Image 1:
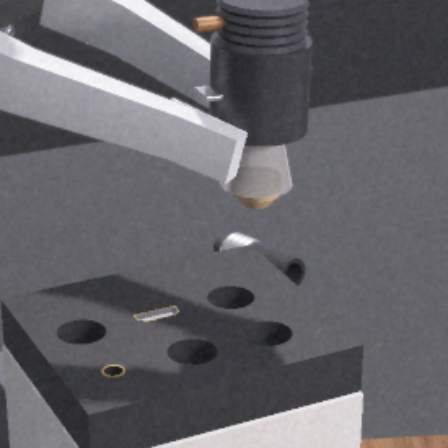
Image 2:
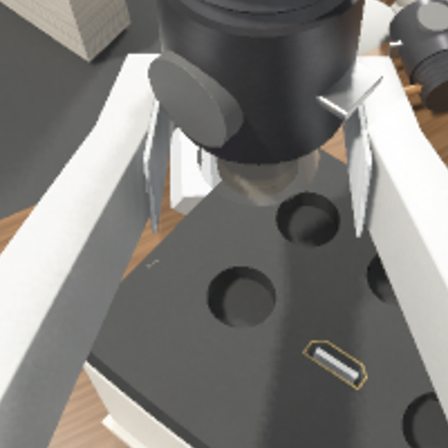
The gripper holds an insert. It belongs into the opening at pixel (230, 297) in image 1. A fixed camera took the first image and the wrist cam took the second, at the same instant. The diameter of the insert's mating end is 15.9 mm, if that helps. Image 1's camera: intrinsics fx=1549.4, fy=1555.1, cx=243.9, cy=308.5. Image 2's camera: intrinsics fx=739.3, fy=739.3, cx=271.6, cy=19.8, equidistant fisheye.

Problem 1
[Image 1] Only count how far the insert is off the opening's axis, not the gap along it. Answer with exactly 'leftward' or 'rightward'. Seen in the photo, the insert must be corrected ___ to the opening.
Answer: leftward

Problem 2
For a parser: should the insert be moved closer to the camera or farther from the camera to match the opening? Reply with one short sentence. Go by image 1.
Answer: It should be moved farther from the camera.

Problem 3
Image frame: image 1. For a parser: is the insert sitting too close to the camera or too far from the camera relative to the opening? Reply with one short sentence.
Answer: It is too close to the camera.

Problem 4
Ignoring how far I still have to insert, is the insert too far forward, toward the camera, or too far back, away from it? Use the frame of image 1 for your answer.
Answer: It's too far forward.
